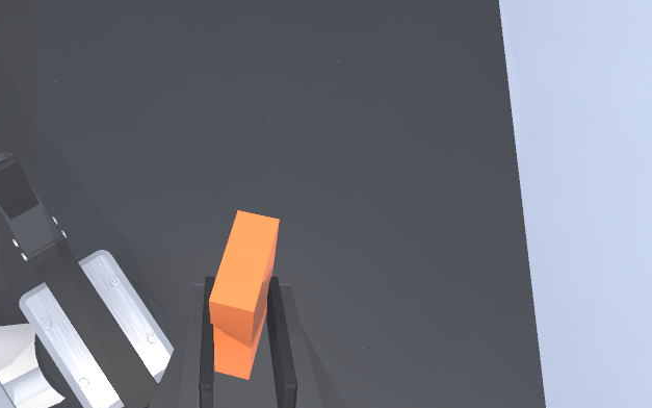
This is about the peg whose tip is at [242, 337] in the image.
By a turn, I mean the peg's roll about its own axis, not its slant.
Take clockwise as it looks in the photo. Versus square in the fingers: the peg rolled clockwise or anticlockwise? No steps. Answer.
Clockwise
